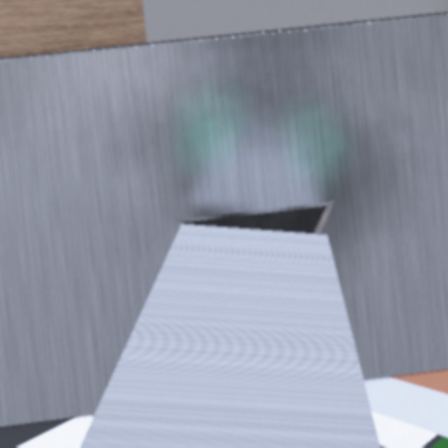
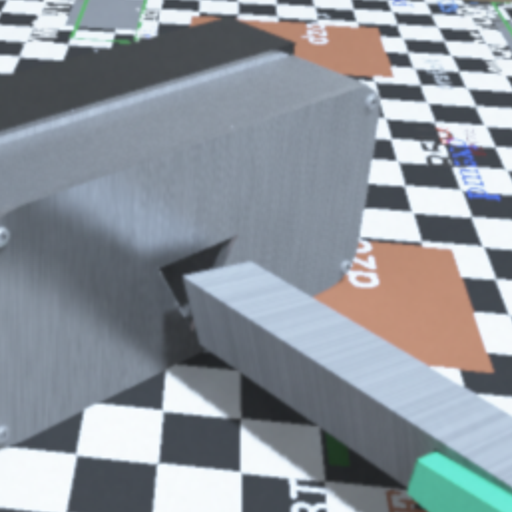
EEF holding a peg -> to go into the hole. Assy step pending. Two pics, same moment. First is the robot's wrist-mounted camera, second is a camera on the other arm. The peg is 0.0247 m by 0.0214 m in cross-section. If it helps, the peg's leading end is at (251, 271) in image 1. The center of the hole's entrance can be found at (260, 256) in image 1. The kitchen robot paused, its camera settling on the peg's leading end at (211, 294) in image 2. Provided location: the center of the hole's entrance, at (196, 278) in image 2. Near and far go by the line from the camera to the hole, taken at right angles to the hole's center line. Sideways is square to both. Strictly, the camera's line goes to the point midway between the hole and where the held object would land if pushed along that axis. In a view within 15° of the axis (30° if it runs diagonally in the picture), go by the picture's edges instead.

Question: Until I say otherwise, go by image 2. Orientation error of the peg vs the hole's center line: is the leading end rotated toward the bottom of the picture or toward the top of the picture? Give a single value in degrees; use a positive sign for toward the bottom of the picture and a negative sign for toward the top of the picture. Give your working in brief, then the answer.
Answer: Leading end at (211, 294)
50 mm back along its center line: (372, 396)
If it were straight, that would be at (372, 396)
The difference has a component of 0.0 px toward the bottom of the picture
At about 4.58 px/mm, that's 0.0 / 4.58 = 0.0 mm
Its back end leans asin(0.0 / 50) = 0° that way
Final answer: 0
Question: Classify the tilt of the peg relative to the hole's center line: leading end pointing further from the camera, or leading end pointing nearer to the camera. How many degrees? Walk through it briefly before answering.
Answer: If it were straight, the peg would be seen about 55° from end-on
It's seen about 55° from end-on
Its back end leans 55 - 55 = 0°
Final answer: 0 degrees
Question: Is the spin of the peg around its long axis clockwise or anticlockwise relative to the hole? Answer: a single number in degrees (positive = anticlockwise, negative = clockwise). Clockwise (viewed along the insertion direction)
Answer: -11
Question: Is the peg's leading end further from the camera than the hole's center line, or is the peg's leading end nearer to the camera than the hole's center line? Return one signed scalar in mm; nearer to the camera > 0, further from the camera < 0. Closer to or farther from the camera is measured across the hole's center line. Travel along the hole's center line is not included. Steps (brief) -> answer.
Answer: Image 2: leading end at (211, 294), hole at (196, 278)
Image 1: leading end at (251, 271), hole at (260, 256)
Let g be the gap along the axis, d the offset away from image 2's camera, and s the offset downward in image 2
s ≈ 1.2 mm
In image 2 it looks 5.1 mm out along the axis: 0.81 g + 0.58 d = 5.1
In image 1 it looks -1.4 mm across the axis (right is positive): 0.85 d - 0.53 s = -1.4
Solving: g = 6.9 mm, d = -0.9 mm
Final answer: 0.9
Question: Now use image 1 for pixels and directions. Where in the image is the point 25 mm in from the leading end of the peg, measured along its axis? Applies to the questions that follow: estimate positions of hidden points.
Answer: (245, 328)
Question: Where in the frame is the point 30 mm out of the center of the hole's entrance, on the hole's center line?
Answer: (256, 319)
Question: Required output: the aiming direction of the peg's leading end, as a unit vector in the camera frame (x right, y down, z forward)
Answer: [-0.06, -0.03, 1.00]
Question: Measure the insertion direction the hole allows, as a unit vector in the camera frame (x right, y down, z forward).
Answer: [-0.06, -0.03, 1.00]
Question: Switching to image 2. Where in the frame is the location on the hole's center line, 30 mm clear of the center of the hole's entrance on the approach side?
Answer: (284, 334)
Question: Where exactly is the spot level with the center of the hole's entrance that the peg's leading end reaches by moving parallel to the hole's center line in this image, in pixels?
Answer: (192, 281)
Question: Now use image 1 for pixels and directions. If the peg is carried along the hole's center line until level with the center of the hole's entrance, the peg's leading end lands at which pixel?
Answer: (252, 259)
